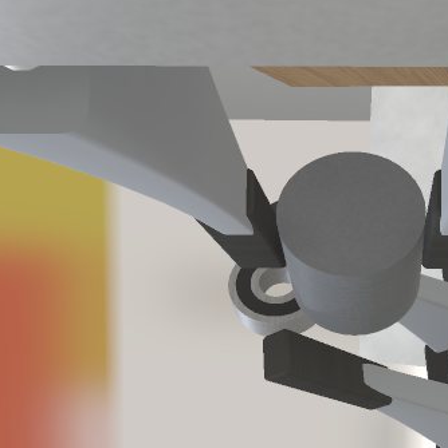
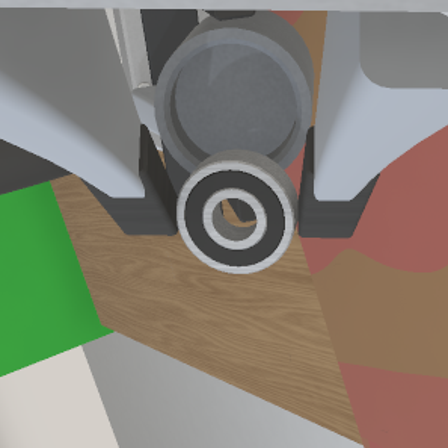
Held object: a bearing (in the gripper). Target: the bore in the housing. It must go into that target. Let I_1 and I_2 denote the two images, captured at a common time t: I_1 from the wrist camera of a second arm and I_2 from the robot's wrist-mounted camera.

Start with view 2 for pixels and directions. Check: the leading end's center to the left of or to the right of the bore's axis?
Right
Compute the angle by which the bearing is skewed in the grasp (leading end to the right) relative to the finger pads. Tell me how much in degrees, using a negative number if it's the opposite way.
+9
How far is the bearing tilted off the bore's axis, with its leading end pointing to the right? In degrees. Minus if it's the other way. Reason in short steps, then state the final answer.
Leading end at [241, 206]
10 mm back along its center line: [229, 227]
If it were straight, that would be at [235, 228]
The difference has a component of 5.6 px to the left
At about 5.9 px/mm, that's 5.6 / 5.9 = 0.9 mm
Its rear end leans asin(0.9 / 10) = 5° that way, so its leading end points to the right
=> +5
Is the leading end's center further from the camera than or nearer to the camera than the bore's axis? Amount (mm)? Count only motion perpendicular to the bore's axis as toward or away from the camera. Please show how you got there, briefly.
View 2: leading end at [241, 206], bore at [232, 111]
View 1: leading end at [277, 281], bore at [356, 277]
Let g be the gap along the axis, d the offset away from view 2's camera, and s the offset to the right in view 2
s ≈ 6.5 mm
In view 2 it looks 14.7 mm out along the axis: 0.28 g + 0.96 d - 0.08 s = 14.7
In view 1 it looks -0.5 mm out along the axis: 0.5 g + 0.27 d - 0.82 s = -0.5
Solving: g = 1.3 mm, d = 15.5 mm
=> Further, 15.5 mm
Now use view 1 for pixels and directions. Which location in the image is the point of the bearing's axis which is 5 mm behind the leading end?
[280, 294]
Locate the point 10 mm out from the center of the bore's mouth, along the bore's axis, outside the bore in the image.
[357, 300]
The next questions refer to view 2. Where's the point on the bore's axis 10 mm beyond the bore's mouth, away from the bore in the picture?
[226, 128]
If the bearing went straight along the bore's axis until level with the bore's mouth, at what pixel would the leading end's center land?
[241, 204]
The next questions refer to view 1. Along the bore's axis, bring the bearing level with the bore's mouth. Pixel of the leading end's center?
[276, 278]
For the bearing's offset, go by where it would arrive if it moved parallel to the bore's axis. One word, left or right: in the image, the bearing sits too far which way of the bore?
left
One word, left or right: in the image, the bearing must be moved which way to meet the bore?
right
